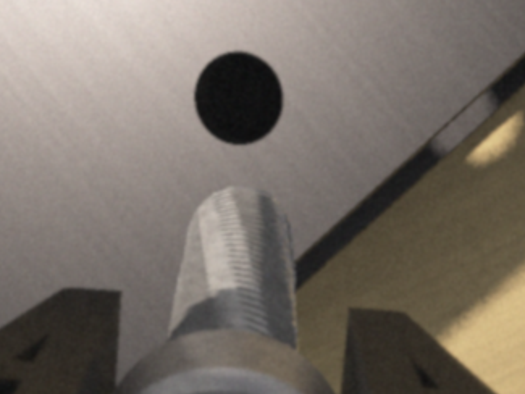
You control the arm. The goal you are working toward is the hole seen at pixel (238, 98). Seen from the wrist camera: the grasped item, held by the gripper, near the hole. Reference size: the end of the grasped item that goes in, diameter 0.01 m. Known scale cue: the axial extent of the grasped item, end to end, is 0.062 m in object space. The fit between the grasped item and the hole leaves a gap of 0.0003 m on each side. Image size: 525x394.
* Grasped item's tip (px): [240, 234]
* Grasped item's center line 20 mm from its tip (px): [236, 293]
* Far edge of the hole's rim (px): [196, 111]
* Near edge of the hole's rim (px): [281, 85]
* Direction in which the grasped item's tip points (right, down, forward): [-0.07, -0.23, 0.97]

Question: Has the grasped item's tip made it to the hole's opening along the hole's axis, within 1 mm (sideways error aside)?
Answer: No
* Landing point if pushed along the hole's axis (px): [318, 200]

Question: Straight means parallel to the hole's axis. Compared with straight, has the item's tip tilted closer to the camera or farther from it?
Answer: Farther from the camera.

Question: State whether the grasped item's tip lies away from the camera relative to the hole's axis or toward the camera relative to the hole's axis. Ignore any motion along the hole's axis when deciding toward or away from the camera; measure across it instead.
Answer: Toward

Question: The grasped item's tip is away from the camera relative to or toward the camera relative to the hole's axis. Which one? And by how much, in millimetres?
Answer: Toward, 5.5 mm
